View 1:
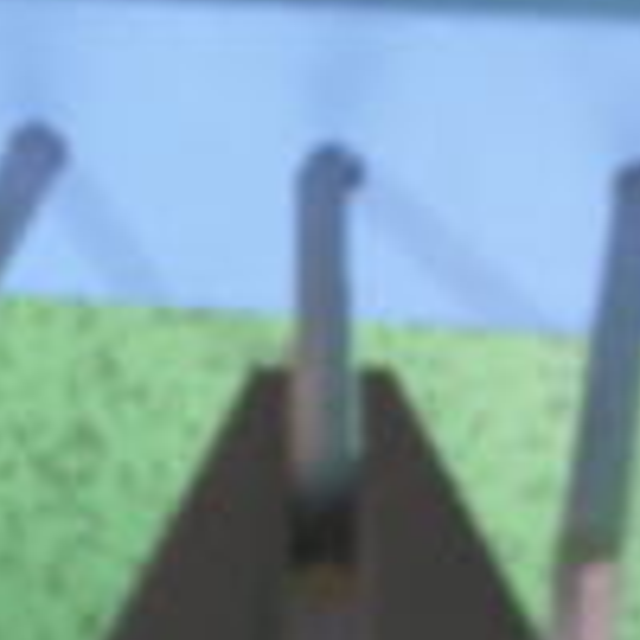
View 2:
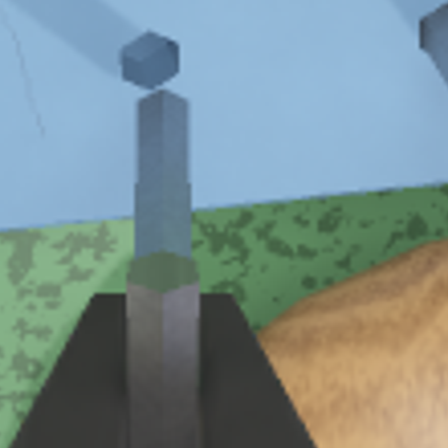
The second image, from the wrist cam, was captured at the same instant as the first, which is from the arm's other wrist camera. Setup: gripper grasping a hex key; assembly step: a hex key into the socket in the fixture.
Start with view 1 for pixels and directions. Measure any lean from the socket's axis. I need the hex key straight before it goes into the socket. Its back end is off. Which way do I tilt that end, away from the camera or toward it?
Away from the camera.
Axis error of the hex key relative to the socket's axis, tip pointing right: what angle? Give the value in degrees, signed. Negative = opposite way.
-9
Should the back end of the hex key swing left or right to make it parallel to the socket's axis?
Left
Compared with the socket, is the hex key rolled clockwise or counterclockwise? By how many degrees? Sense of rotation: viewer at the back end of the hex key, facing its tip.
Clockwise, 1 degree
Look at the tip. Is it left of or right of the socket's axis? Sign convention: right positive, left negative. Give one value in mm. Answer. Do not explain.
-1
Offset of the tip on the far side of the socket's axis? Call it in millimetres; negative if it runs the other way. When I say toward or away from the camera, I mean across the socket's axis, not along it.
-2
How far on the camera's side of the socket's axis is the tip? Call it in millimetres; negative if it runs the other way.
2
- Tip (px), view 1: (322, 178)
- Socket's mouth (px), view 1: (334, 168)
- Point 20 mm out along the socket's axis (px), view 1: (279, 324)
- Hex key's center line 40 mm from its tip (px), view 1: (322, 533)
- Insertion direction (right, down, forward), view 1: [0.17, -0.42, 0.89]
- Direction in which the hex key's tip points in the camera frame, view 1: [0.00, -0.41, 0.91]
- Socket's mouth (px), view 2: (150, 61)
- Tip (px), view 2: (162, 112)
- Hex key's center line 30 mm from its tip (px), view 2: (162, 363)
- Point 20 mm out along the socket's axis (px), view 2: (205, 201)
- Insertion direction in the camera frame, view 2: [-0.17, -0.38, 0.91]
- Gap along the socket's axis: 4 mm
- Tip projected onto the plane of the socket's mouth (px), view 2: (151, 83)
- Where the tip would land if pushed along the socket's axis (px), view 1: (333, 147)
